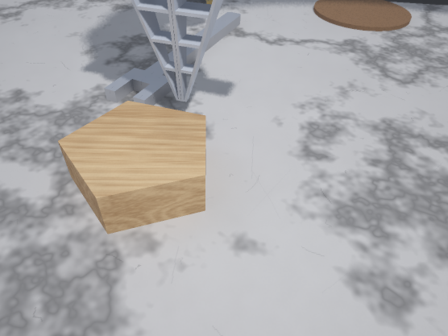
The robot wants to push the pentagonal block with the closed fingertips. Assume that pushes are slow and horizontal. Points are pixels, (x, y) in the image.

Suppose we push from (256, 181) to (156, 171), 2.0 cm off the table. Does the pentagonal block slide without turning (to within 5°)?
No
